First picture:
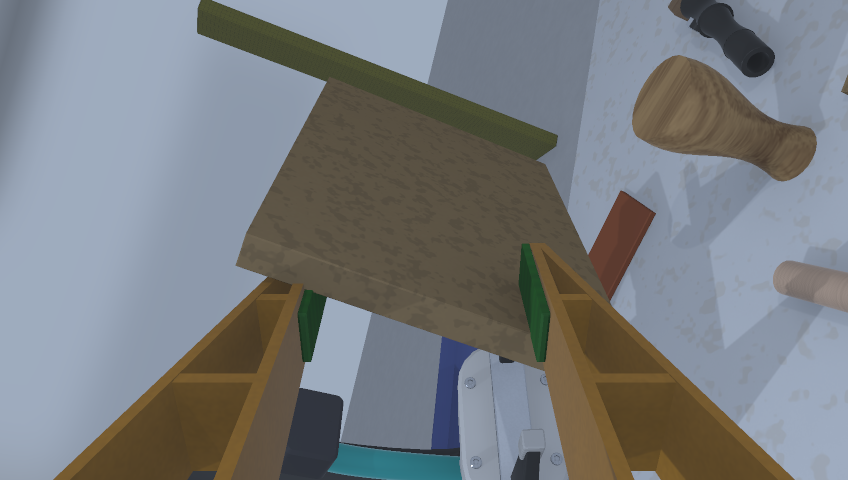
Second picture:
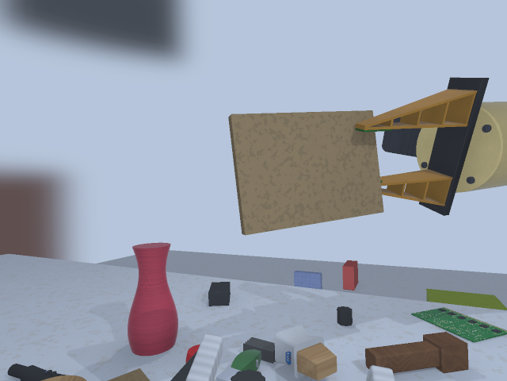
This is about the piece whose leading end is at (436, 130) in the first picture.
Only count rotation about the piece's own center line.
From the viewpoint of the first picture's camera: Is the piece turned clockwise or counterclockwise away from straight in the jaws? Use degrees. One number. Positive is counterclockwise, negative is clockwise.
-23

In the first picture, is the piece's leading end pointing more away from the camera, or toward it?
Away
